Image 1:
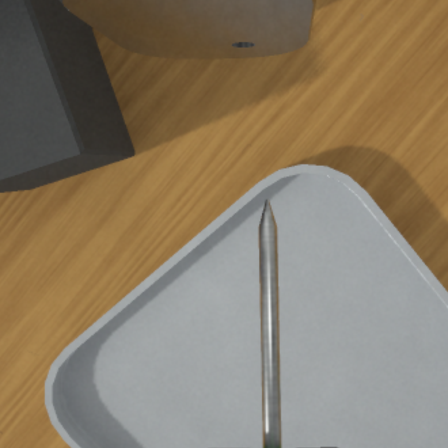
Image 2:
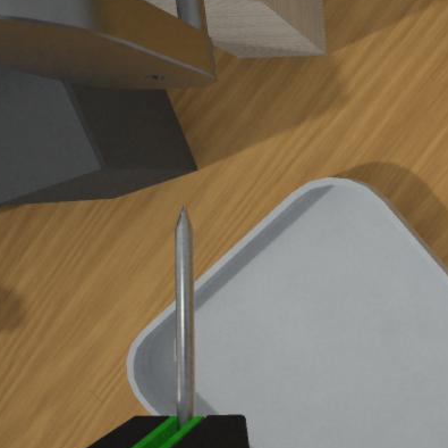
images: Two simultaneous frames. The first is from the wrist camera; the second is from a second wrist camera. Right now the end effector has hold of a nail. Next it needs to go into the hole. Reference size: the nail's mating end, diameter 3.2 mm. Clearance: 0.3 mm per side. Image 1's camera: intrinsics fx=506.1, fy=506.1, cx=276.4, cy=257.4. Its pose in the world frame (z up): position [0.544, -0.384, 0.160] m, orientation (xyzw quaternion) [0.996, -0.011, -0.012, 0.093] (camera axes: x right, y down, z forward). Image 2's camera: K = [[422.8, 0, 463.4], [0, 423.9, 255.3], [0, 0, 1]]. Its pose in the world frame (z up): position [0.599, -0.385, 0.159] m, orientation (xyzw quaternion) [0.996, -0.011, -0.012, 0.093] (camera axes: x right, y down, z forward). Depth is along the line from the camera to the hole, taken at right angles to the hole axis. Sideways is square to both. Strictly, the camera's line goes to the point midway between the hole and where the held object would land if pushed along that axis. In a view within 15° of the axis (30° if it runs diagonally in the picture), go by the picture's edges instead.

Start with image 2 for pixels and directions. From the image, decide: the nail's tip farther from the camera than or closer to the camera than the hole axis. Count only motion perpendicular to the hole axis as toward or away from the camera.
closer
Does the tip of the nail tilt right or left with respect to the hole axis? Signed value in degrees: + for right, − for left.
6
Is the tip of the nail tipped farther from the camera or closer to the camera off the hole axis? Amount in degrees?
9° farther
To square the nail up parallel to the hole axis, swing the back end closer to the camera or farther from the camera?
farther
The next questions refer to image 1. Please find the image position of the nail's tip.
(267, 199)
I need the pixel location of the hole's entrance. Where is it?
(243, 44)
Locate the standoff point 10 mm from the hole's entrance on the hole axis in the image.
(245, 108)
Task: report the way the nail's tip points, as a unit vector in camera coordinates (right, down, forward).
[-0.02, -1.00, 0.01]
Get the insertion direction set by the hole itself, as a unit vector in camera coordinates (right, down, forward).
[-0.02, -0.98, -0.18]
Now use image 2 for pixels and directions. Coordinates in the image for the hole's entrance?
(156, 77)
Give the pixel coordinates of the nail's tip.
(184, 206)
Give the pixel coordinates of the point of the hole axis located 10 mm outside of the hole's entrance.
(164, 130)
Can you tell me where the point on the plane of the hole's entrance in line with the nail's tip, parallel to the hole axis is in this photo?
(165, 74)
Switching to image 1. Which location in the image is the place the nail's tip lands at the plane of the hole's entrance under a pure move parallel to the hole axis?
(263, 41)
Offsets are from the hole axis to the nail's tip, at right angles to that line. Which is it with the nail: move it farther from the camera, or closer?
Move it farther from the camera, 2.4 mm.
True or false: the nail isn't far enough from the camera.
True
